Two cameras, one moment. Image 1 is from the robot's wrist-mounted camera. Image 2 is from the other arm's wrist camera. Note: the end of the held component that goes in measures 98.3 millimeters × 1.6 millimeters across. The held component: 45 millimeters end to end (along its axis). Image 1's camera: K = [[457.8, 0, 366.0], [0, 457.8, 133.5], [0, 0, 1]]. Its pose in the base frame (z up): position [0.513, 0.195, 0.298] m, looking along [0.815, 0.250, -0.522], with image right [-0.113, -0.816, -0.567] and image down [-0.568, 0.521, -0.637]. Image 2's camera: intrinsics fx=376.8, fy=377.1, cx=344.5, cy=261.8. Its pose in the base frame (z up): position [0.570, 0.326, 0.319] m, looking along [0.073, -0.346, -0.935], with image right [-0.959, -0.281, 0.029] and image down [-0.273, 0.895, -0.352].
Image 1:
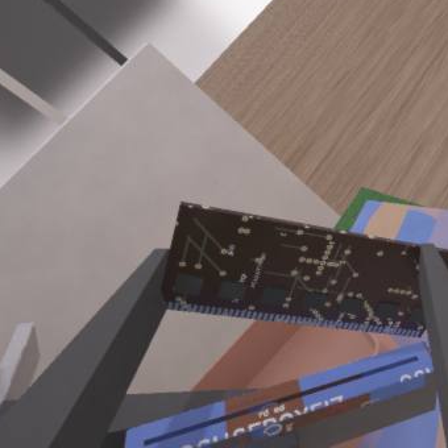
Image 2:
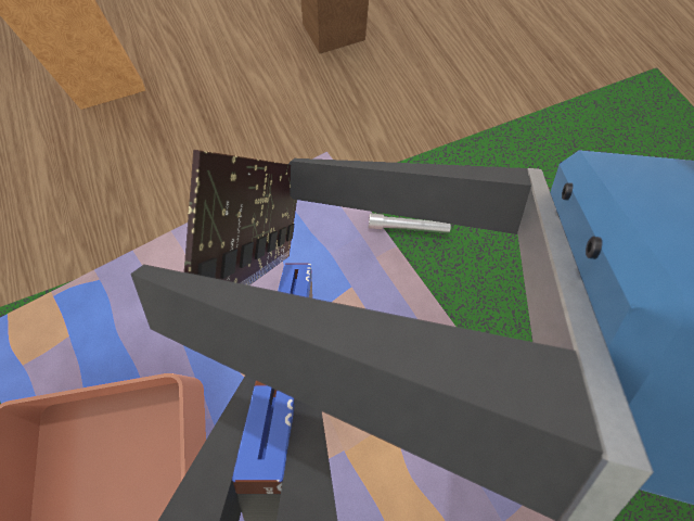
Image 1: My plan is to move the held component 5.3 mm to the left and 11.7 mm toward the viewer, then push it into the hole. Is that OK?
No. Tilt the held component's back end 19.8° to the left and 7.8° away from the viewer, pivoting on its leading end. Twist it 9.3° anticlockwise, as seen from its back end. Then make that move, and guide it straight in.
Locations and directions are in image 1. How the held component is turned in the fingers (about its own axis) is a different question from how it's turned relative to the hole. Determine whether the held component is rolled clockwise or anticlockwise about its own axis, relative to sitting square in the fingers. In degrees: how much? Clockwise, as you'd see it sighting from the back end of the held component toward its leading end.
Anticlockwise, 8.0°
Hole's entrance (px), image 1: [292, 397]
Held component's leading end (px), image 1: [299, 322]
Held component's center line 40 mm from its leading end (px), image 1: [335, 243]
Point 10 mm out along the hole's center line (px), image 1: [290, 377]
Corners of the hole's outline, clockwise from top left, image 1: [150, 438], [411, 357], [413, 361], [150, 444]
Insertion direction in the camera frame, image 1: [0.01, 0.91, 0.41]
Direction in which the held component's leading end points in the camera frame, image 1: [-0.35, 0.83, 0.43]
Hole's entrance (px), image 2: [283, 338]
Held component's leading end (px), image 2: [252, 282]
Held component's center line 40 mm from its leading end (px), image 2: [265, 175]
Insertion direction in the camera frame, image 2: [-0.01, 0.84, 0.54]
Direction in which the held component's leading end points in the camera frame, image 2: [-0.17, 0.96, 0.23]
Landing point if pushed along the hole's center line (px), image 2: [259, 326]
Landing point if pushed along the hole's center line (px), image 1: [304, 366]
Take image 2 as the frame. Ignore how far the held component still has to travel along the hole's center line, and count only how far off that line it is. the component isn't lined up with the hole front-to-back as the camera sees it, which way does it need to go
forward, toward the camera
